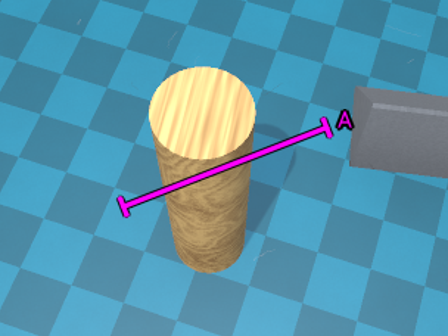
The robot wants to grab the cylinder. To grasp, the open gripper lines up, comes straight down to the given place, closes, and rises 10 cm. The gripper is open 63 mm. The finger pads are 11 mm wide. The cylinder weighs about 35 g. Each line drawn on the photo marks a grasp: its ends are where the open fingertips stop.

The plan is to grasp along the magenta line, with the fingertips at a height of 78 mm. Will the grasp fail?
No
